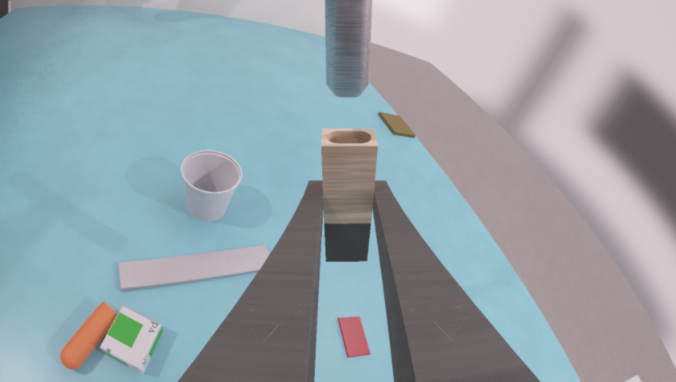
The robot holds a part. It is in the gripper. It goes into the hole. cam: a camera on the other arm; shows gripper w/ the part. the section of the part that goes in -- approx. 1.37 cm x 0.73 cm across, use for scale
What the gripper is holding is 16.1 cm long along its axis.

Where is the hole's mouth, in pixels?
[349, 136]
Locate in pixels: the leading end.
[347, 94]
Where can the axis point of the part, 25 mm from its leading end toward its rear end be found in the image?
[348, 19]
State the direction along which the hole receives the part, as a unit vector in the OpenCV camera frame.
[0.00, 0.78, 0.63]
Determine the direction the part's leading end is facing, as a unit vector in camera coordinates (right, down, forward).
[0.00, 0.77, 0.63]
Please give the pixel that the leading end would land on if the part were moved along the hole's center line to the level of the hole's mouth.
[346, 137]
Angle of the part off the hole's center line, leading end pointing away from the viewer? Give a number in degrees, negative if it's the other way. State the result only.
0.3
